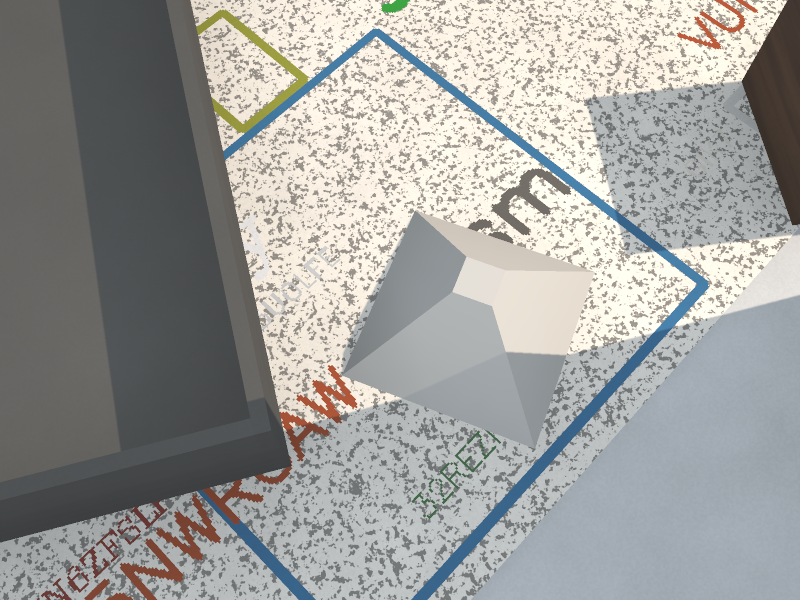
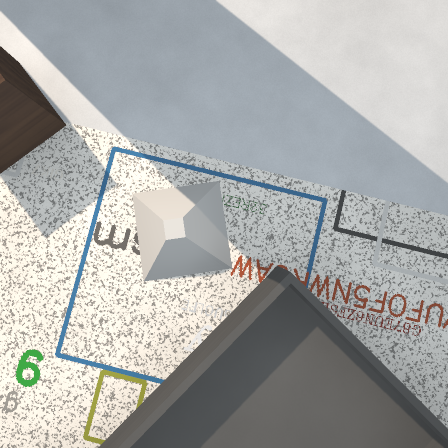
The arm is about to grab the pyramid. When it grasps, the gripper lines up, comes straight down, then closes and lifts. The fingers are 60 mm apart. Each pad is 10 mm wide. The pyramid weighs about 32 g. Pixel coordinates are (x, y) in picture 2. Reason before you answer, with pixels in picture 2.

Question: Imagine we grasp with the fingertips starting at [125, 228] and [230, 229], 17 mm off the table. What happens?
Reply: Way in: clear.
The fingers overlap it by 11 mm from their tips.
They meet a corner or a slope.
That's too steep for friction to hold.
Answer: It slips out of the fingers as they lift.
